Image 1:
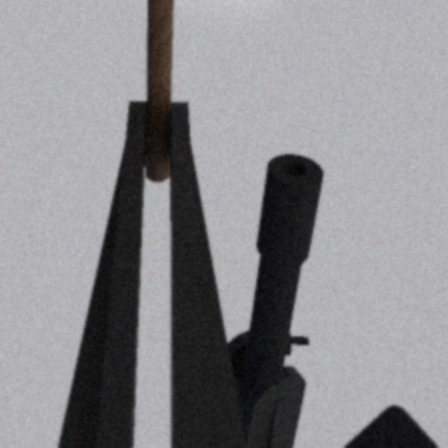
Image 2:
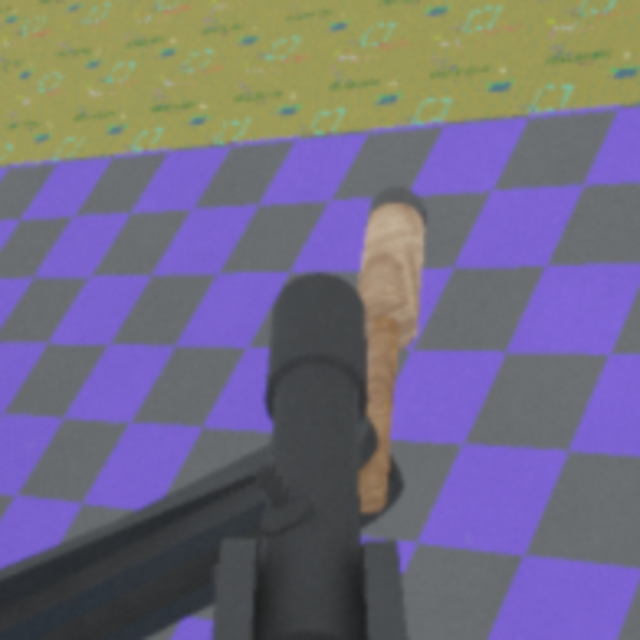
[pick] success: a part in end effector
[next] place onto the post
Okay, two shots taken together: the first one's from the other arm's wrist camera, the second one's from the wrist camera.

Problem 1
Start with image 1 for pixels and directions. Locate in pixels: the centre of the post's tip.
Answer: (157, 178)
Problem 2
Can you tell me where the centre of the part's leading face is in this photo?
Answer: (295, 168)
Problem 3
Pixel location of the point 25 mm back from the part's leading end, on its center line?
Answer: (282, 250)
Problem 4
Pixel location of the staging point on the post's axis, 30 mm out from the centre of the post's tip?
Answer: (155, 285)
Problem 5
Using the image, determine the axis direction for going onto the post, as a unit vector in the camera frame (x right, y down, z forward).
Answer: [0.01, -0.92, -0.40]
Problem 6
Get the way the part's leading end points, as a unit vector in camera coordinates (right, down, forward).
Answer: [0.04, -0.89, -0.46]
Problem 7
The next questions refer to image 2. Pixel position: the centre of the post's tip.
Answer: (367, 502)
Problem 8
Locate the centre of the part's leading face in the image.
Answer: (319, 315)
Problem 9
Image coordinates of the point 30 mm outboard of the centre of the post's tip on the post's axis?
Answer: (355, 622)
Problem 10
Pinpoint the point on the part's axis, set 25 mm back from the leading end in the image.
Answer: (316, 402)
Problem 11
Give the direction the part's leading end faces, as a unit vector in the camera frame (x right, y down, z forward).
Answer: [0.01, -0.54, 0.84]
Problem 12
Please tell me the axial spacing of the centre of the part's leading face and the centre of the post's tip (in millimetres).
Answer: 2.2
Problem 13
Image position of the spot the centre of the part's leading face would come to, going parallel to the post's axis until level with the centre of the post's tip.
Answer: (320, 308)
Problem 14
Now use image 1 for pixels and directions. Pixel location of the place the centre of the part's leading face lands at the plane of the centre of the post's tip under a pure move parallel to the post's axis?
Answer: (296, 160)
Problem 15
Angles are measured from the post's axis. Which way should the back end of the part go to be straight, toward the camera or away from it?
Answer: Toward the camera, by 3°.
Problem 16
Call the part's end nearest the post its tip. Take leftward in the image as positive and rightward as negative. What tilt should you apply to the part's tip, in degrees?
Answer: 2°
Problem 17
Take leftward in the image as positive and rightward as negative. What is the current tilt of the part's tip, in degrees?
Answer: -2°
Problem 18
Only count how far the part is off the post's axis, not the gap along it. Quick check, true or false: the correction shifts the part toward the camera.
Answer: True
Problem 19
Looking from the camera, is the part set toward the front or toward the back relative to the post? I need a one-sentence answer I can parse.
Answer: It is set toward the back.
